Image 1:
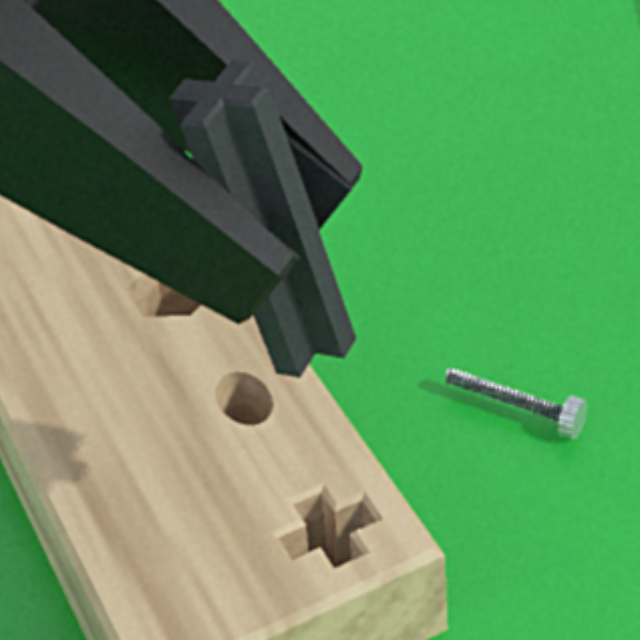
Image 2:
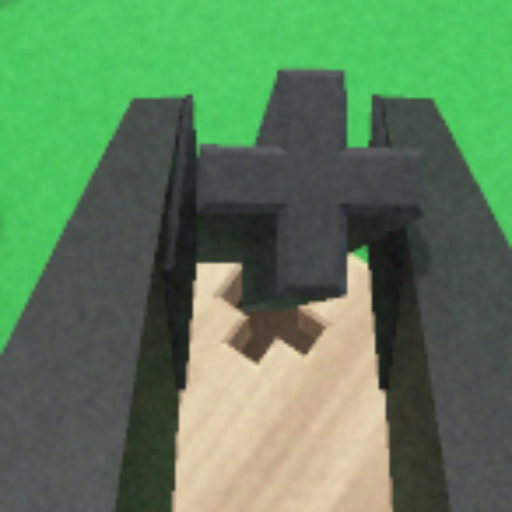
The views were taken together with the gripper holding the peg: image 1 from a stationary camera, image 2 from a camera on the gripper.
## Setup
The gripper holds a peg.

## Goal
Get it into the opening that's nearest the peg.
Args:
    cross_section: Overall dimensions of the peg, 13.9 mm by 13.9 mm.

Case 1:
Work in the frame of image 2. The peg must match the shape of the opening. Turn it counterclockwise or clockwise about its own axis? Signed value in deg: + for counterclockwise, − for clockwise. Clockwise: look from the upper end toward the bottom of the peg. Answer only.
-35

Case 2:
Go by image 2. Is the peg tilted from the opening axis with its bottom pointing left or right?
Left

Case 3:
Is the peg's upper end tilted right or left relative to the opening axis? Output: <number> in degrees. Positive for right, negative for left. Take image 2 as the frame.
6

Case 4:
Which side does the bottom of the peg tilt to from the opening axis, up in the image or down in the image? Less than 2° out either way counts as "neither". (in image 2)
Up

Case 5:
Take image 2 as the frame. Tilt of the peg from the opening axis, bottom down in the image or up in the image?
Up

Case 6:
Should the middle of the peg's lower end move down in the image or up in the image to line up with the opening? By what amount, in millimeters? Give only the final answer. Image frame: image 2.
0.0 mm
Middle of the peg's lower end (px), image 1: (311, 344)
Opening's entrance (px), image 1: (327, 525)
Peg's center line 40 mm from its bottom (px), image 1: (234, 136)
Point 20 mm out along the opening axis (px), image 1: (319, 434)
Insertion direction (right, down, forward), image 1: [0.02, 0.87, 0.50]
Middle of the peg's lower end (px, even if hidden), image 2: (262, 244)
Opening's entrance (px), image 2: (272, 311)
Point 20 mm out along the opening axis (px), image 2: (268, 281)
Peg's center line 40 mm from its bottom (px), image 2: (300, 196)
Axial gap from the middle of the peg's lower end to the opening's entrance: 38.3 mm
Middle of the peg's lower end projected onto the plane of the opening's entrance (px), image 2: (272, 311)
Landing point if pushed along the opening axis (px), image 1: (327, 525)
